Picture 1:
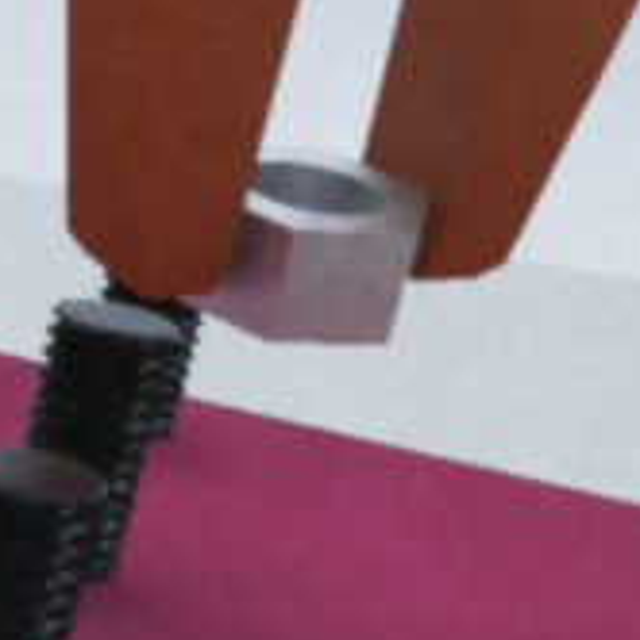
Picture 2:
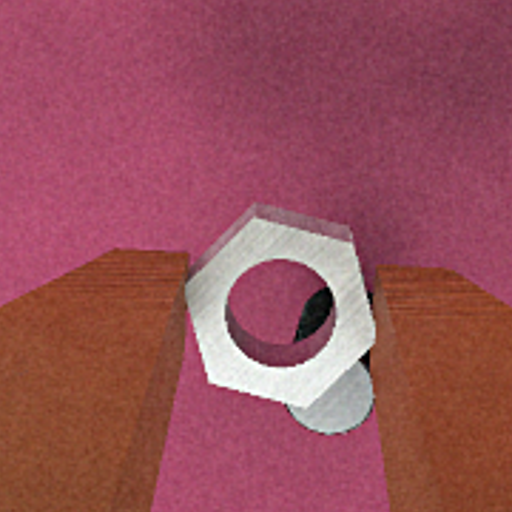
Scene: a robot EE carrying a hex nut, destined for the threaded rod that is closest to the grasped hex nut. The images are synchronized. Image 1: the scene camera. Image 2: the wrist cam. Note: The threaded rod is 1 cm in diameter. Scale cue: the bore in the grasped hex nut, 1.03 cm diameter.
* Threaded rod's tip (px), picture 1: (116, 316)
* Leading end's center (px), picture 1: (281, 298)
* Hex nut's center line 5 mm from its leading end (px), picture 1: (298, 234)
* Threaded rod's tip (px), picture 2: (328, 391)
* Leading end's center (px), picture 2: (281, 292)
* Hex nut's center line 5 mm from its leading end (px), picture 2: (280, 304)
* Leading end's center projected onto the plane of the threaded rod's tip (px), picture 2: (287, 274)
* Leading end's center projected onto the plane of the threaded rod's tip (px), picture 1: (262, 369)
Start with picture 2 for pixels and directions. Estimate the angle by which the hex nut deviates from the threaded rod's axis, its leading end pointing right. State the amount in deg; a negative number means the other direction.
-4.5
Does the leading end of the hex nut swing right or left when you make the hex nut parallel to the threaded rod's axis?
Right
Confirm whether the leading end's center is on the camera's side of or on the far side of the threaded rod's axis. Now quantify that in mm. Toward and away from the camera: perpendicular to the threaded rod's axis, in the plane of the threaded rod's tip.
10.7 mm to the camera's side
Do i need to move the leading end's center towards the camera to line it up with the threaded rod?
No
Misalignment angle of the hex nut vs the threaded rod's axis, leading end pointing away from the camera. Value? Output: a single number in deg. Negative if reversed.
7.7
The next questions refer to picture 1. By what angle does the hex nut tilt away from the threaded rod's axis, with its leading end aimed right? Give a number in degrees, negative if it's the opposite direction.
0.5
